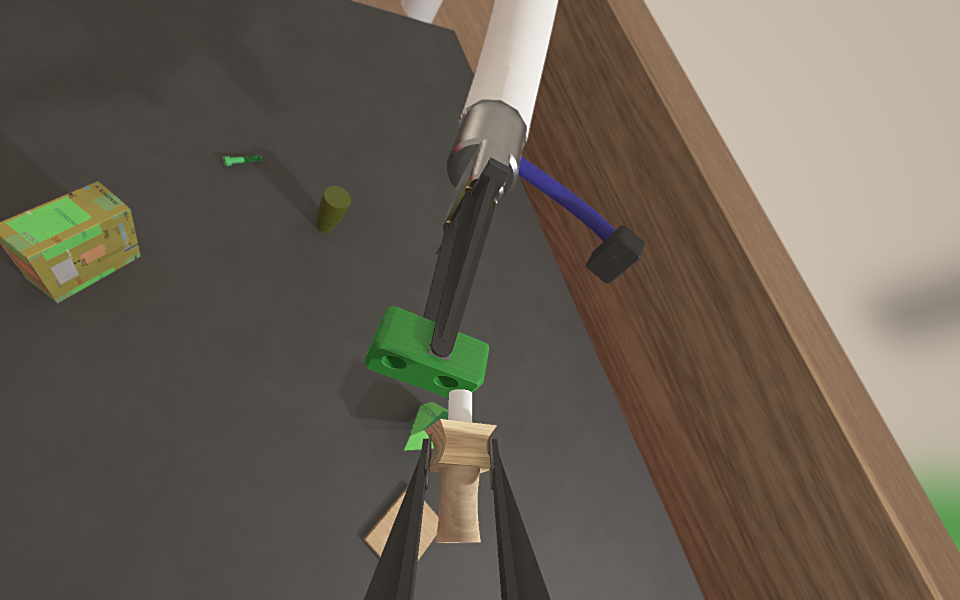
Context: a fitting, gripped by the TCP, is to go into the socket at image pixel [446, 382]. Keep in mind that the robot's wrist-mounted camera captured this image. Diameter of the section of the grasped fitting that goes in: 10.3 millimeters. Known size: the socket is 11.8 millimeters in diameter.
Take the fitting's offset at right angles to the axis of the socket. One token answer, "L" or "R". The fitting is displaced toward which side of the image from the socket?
R
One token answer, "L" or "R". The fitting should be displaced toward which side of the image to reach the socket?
L
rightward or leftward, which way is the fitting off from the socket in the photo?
rightward
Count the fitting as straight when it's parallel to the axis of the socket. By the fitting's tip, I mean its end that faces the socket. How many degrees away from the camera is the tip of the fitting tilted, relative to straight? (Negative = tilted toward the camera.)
-7°
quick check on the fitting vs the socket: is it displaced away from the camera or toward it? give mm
toward the camera, 15.7 mm
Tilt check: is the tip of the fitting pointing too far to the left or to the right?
left
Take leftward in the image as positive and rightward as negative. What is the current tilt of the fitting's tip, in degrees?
11°
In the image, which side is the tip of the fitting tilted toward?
Left
